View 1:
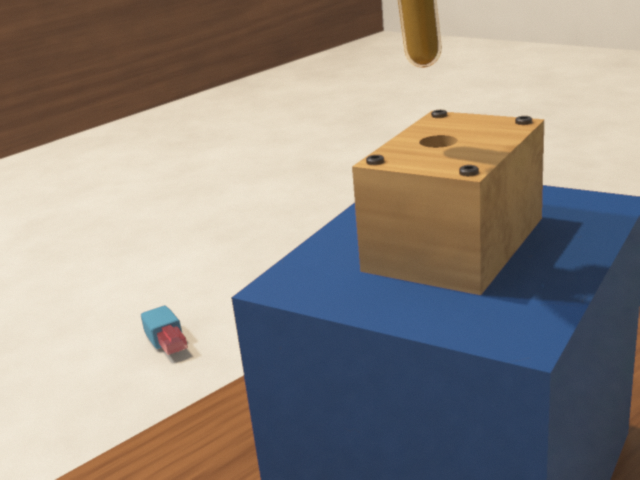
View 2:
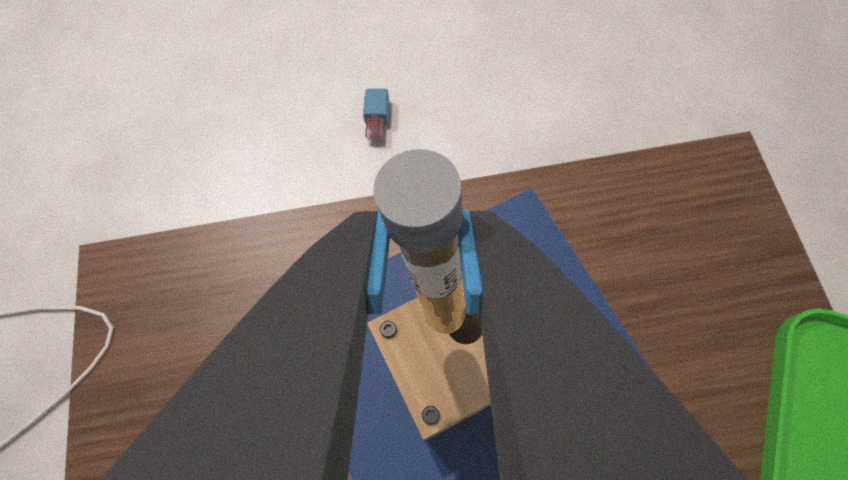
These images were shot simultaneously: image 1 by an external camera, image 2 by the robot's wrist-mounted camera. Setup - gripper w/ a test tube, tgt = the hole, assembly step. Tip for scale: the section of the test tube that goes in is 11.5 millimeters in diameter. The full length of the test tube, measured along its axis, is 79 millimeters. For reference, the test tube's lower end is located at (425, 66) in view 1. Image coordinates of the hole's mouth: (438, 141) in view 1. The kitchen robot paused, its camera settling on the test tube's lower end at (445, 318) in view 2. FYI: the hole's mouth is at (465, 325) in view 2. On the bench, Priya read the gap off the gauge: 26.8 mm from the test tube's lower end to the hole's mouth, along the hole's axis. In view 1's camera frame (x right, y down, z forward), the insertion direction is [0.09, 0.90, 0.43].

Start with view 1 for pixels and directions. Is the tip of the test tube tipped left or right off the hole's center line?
Right
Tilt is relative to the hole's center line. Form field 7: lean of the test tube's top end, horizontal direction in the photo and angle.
Left, 5°
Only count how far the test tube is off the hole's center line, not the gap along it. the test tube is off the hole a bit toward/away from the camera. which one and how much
toward, 7 mm
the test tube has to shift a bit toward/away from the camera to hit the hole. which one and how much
away, 7 mm
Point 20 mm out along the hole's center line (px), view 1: (436, 81)
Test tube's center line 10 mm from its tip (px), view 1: (421, 34)
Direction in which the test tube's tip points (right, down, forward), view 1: [0.17, 0.89, 0.42]
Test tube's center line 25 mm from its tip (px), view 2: (440, 292)
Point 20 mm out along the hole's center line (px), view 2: (468, 312)
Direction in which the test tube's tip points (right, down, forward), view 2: [0.10, 0.39, 0.91]
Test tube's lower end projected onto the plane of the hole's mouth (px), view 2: (445, 335)
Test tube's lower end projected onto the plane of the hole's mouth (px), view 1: (428, 148)
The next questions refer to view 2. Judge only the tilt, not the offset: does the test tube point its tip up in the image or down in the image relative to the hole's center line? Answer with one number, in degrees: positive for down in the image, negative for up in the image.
2
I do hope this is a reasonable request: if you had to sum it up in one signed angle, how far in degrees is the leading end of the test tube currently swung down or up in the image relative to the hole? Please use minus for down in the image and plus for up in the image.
-2°
